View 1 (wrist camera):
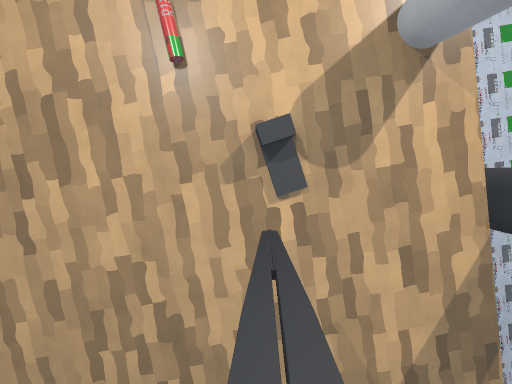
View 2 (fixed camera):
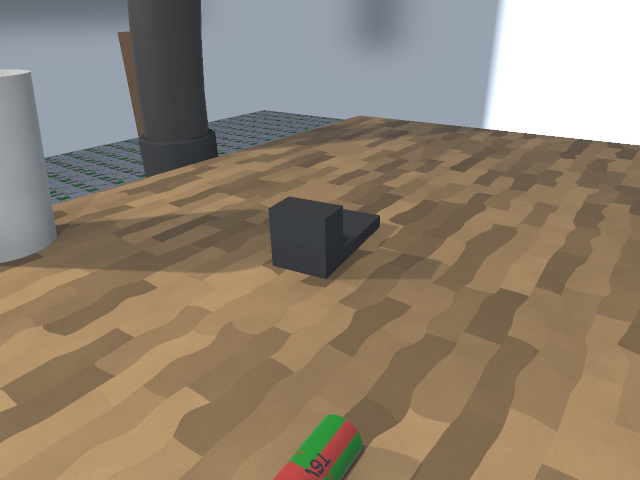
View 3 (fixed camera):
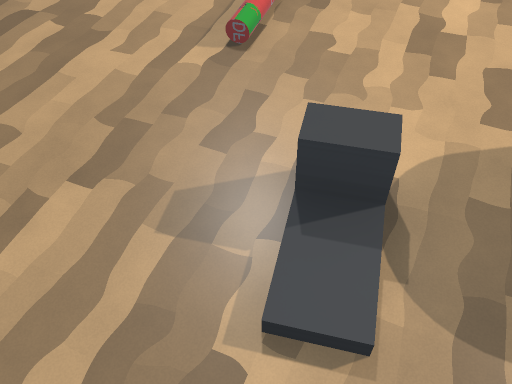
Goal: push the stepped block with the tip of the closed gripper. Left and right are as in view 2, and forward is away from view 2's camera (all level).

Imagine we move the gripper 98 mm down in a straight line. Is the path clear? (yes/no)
yes
